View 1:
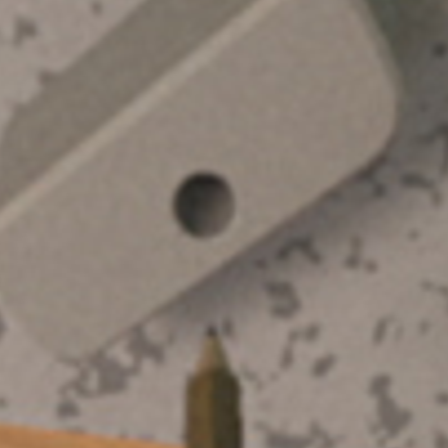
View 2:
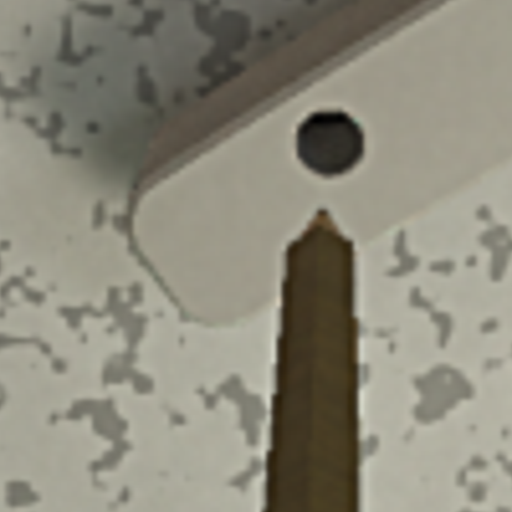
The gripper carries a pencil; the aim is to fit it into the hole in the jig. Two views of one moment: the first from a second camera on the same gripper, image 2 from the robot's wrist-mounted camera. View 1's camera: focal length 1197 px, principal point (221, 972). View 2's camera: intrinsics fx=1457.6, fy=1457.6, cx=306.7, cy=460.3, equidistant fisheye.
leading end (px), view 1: (211, 328)
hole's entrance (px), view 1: (205, 207)
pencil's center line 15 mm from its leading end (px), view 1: (213, 376)
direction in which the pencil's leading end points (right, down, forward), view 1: [-0.02, -0.84, 0.55]
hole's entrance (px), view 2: (329, 143)
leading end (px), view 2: (322, 210)
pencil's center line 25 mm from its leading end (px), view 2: (320, 272)
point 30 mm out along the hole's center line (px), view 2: (331, 192)
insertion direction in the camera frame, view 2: [0.00, -0.47, 0.89]
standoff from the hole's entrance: 40.3 mm
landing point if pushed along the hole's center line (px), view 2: (320, 142)
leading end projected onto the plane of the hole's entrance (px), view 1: (212, 208)
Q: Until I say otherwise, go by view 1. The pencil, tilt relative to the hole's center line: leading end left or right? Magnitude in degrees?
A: 1° left
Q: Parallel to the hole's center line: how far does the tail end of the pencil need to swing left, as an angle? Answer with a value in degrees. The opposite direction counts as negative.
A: 1
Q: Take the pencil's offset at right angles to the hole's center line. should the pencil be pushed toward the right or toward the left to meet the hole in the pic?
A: toward the left
